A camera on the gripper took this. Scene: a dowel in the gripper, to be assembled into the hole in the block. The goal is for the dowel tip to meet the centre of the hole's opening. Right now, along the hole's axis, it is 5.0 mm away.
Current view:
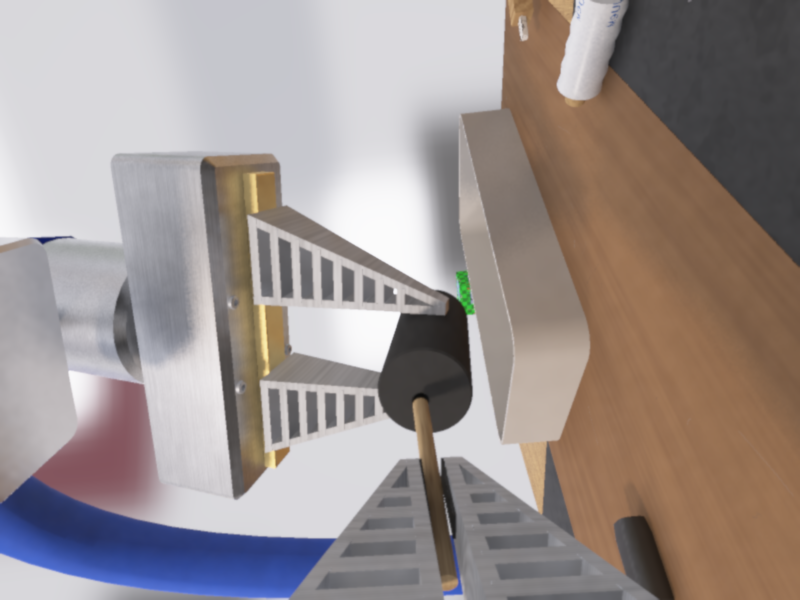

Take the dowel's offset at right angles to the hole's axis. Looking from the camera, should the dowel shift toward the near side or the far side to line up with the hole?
Far side
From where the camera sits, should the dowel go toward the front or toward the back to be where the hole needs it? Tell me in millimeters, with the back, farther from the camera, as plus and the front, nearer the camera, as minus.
+1 mm
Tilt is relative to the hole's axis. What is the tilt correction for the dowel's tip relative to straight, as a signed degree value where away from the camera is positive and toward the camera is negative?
+6°
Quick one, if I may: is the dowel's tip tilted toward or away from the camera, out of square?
Toward
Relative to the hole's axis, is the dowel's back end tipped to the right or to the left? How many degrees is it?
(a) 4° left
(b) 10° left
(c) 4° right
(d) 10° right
d
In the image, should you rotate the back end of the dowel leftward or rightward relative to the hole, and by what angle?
Leftward, 10°
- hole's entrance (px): [421, 400]
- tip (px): [420, 404]
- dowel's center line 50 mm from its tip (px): [441, 549]
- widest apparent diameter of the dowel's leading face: 15 px
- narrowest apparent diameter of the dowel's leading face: 13 px
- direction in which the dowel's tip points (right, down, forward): [-0.05, -0.41, 0.91]
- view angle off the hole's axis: 29°
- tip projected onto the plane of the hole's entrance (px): [421, 396]
